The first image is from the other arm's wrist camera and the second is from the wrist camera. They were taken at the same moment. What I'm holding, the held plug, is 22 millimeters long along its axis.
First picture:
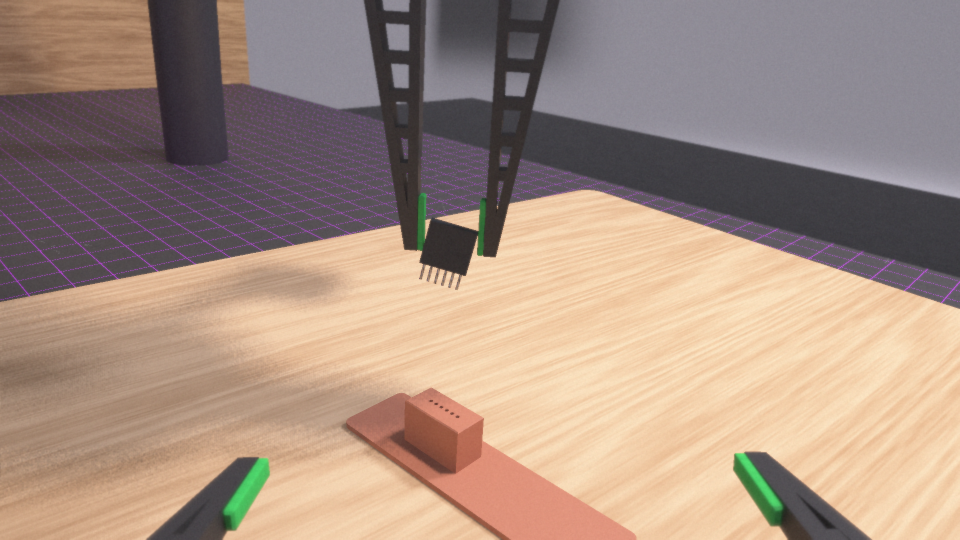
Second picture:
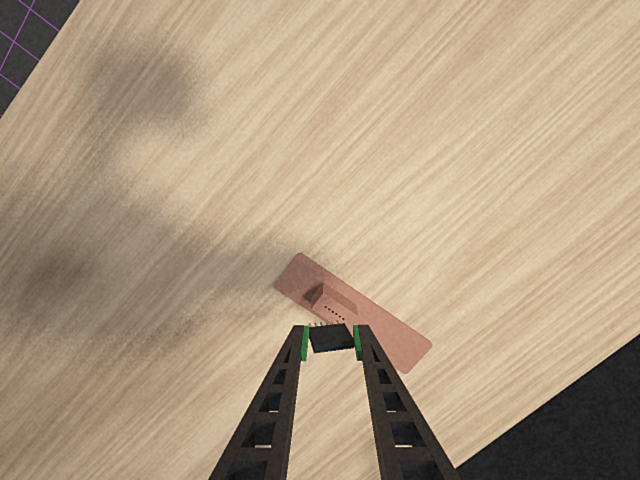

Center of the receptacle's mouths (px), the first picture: [443, 408]
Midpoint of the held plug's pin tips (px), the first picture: [438, 284]
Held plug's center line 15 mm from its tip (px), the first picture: [449, 243]
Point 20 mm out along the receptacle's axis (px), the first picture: [446, 357]
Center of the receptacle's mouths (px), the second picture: [334, 313]
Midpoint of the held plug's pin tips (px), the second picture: [323, 322]
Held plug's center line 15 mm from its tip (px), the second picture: [330, 338]
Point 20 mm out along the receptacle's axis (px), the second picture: [335, 331]
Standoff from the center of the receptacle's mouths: 3.9 cm
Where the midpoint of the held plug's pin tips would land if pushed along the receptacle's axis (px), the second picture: [324, 288]
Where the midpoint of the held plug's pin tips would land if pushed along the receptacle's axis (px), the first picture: [434, 382]
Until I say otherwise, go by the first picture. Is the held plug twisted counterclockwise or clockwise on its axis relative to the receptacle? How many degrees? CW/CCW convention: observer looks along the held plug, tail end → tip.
37° counterclockwise
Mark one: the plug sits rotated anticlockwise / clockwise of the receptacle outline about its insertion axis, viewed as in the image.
anticlockwise
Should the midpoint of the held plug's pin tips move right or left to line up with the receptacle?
Right
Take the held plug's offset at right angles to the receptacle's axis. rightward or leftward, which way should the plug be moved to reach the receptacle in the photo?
rightward
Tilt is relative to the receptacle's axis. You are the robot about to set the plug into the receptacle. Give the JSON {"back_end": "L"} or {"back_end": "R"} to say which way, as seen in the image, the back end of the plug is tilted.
{"back_end": "R"}
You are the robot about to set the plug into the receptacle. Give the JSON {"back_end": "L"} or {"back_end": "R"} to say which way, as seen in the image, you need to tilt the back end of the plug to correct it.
{"back_end": "L"}
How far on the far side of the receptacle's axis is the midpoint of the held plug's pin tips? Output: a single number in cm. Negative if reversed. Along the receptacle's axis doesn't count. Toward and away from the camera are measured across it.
1.6
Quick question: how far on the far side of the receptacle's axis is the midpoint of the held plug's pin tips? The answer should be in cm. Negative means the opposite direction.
1.6
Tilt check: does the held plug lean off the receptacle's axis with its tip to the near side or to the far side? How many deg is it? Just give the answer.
1° to the near side
